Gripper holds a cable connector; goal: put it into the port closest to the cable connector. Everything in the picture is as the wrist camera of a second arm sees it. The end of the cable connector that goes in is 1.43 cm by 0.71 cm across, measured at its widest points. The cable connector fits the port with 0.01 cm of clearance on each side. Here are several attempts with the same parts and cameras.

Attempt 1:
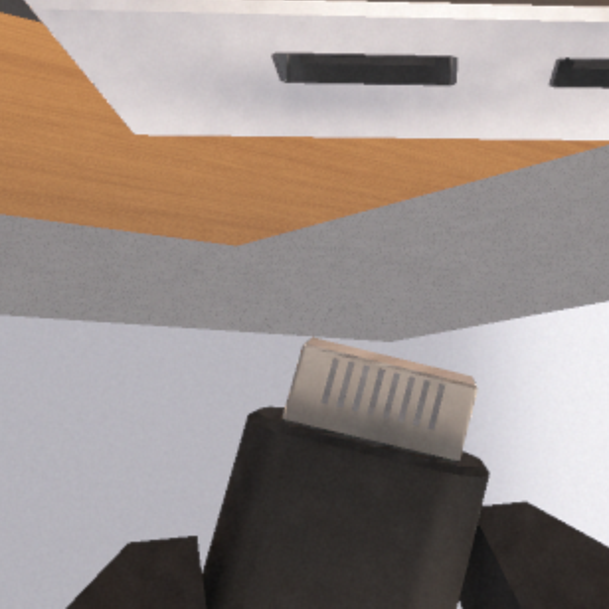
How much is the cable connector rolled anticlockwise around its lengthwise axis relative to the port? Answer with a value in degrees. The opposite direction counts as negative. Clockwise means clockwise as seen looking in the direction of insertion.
-2.2
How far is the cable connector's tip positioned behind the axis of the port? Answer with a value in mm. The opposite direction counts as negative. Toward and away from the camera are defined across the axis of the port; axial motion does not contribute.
5
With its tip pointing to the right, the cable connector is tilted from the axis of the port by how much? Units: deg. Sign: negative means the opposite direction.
13.3

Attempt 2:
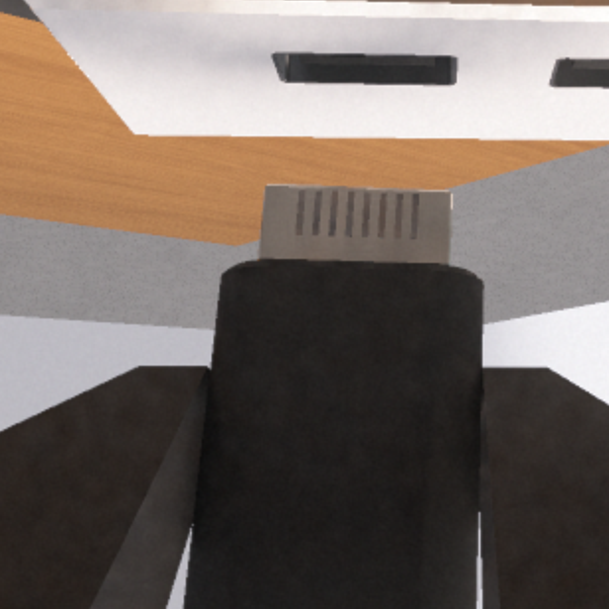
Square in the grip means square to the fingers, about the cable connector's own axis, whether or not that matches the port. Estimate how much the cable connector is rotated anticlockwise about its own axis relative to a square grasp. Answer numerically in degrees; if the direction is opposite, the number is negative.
-2.7
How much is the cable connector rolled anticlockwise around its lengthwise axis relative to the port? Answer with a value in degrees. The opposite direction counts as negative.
-2.6
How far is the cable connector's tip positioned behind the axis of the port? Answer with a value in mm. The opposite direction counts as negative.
-3
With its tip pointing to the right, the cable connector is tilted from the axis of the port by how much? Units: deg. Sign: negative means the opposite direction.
1.2

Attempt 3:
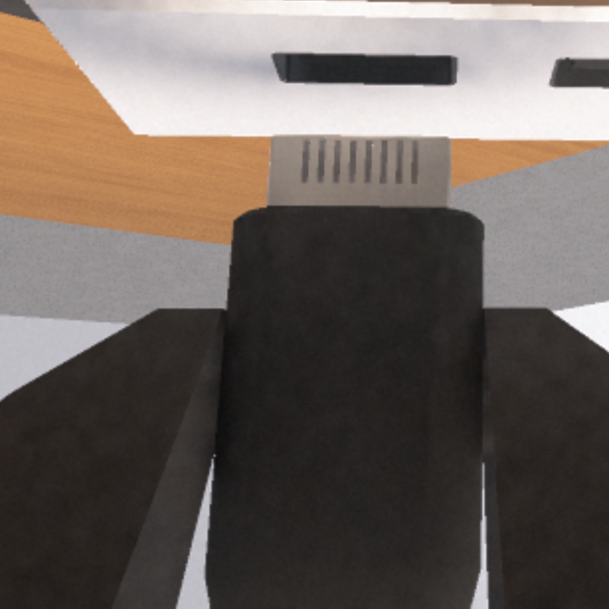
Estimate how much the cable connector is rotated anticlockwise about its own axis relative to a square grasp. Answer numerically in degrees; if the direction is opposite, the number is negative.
0.0
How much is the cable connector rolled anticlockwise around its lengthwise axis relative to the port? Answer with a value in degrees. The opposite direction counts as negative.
0.0
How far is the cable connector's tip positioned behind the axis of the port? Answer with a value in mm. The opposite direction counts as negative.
0
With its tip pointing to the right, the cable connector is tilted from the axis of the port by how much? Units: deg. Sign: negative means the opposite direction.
0.0

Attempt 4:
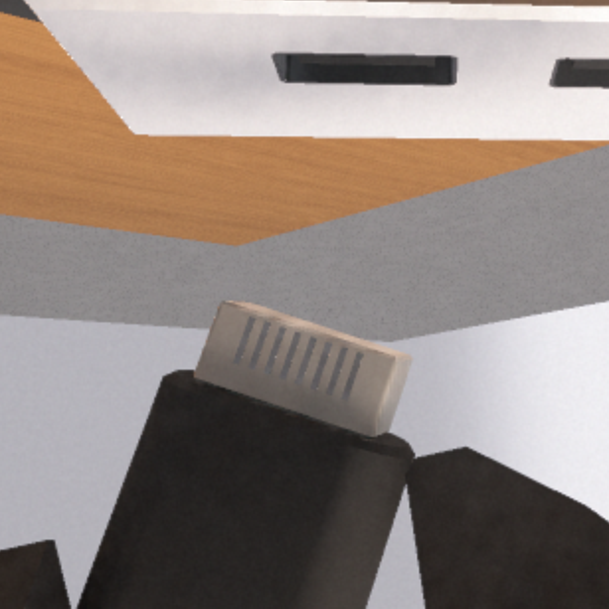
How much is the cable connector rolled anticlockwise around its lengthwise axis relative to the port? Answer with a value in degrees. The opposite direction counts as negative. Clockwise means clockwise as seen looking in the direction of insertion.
7.7
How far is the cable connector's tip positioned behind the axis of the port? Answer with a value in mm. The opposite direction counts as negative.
-1
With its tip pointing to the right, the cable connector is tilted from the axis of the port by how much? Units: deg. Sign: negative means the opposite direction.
16.6

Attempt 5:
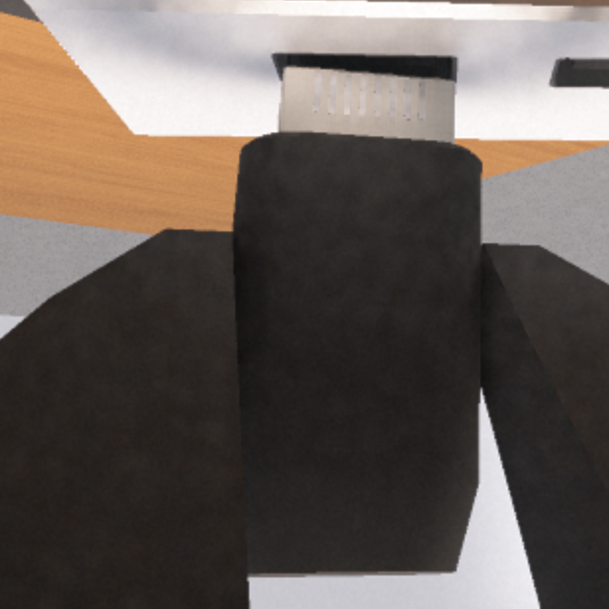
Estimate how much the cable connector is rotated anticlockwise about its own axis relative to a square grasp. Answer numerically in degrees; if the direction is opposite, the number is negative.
3.9
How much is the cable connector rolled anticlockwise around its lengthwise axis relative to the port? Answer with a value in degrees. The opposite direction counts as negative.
-8.8
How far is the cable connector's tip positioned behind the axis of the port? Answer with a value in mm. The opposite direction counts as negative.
2
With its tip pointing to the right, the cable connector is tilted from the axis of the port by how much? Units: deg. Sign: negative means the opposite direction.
0.5

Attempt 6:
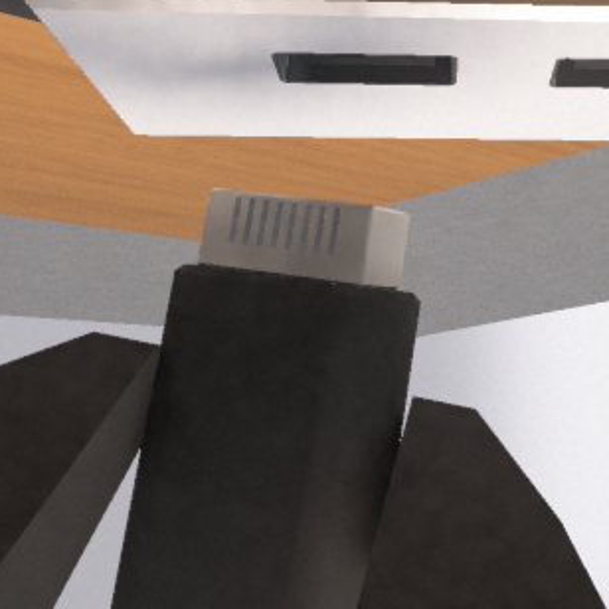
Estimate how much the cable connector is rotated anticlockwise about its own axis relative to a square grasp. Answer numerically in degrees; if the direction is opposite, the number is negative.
21.4
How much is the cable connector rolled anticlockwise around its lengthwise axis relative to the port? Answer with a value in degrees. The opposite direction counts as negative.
22.8
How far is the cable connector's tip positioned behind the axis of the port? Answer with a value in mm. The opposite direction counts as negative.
-2
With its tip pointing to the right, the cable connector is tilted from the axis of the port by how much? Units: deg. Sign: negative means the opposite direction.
6.3

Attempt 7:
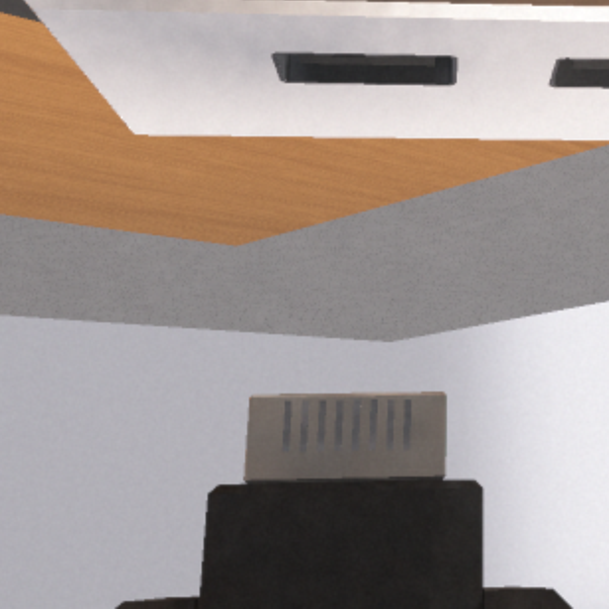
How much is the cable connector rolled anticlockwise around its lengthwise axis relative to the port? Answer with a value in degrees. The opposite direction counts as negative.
0.0
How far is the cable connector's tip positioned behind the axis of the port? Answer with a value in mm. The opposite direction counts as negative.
-2
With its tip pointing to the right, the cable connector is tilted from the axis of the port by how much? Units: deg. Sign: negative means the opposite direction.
-0.2

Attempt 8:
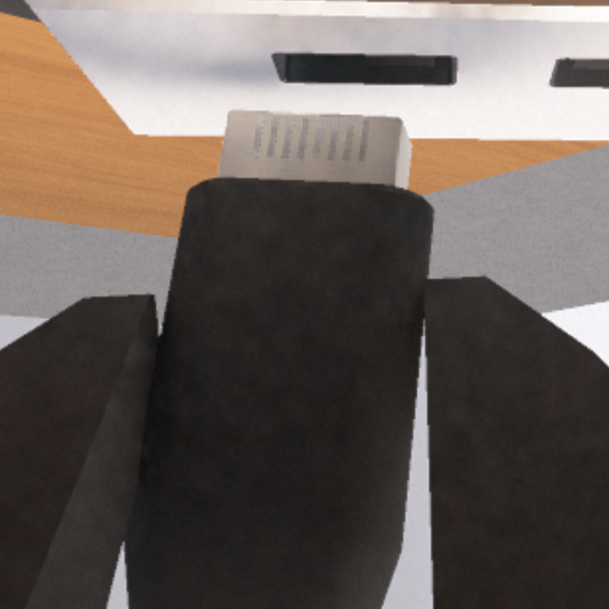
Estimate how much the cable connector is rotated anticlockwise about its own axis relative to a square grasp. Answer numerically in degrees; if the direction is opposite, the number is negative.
6.3
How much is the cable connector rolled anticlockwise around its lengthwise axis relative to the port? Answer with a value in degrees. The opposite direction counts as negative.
6.6
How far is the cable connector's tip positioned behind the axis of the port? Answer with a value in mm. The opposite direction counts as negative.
1
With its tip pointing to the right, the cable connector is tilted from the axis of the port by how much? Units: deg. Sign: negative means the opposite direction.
4.4
